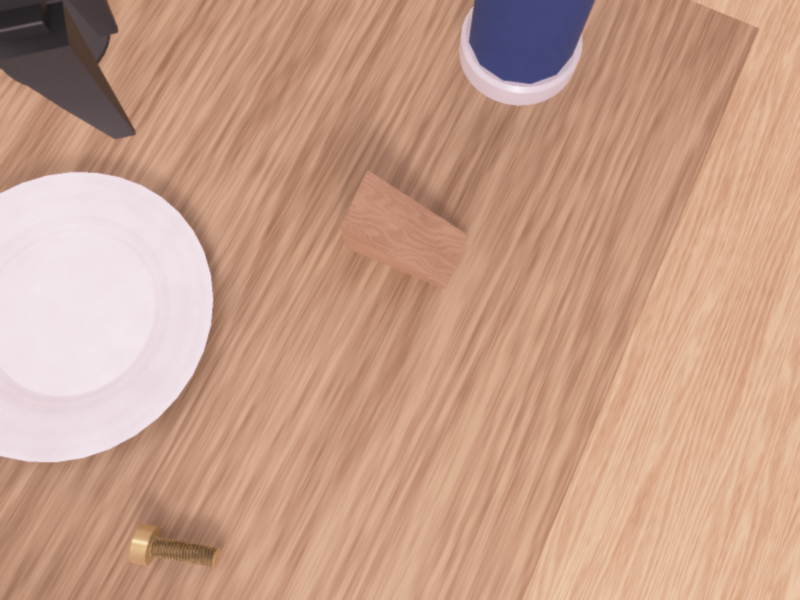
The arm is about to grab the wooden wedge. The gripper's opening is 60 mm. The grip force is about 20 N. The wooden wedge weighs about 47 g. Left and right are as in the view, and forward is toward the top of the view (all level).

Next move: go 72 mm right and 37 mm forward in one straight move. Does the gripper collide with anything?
No.
